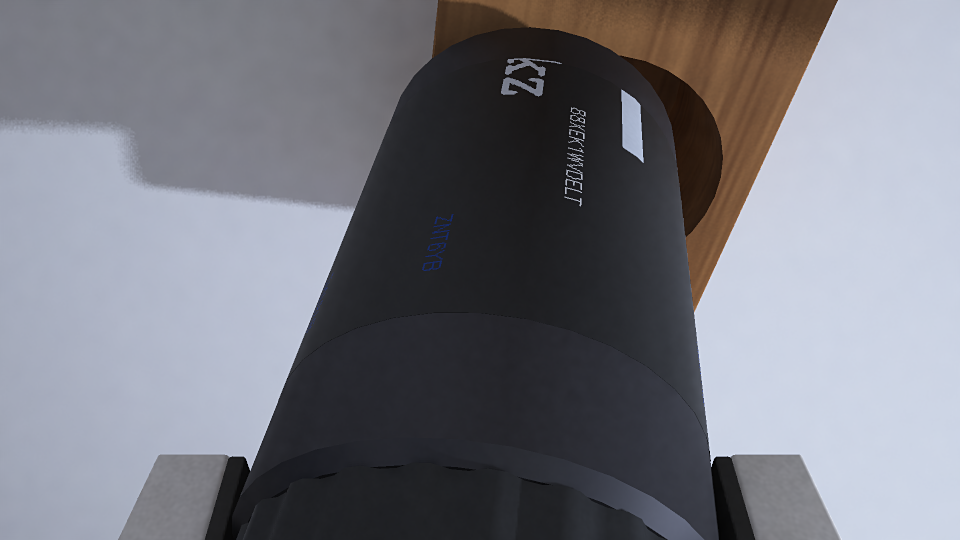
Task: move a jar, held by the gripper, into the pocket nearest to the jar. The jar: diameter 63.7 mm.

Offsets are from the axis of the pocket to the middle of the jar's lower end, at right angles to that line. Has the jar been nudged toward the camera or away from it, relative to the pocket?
Toward it
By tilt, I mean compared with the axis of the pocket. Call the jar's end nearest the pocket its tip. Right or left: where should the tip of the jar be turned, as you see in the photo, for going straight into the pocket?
left
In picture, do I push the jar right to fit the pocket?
Yes
